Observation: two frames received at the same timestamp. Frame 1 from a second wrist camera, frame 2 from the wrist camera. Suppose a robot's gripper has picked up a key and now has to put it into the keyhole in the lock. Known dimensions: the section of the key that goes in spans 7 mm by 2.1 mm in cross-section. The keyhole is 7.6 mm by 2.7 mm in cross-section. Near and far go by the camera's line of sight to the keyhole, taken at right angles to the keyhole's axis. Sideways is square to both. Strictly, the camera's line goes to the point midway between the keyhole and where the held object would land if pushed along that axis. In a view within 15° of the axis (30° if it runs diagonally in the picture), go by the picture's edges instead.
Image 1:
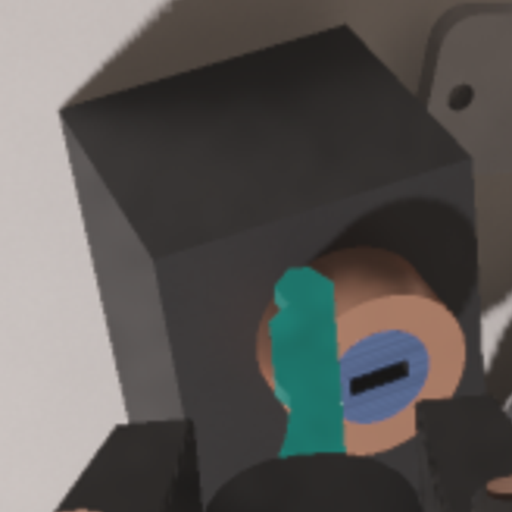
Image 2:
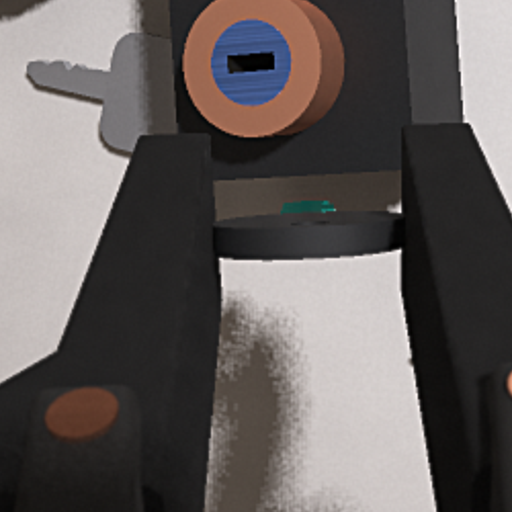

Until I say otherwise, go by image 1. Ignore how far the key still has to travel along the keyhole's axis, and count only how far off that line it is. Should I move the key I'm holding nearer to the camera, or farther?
I should move it farther.
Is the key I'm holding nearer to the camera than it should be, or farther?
It's nearer than it should be.
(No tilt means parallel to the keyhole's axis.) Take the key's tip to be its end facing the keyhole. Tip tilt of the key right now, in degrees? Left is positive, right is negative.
-19°
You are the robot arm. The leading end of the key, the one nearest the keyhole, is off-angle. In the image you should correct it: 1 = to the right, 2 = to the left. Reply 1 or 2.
2
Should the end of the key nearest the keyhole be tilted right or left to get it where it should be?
left
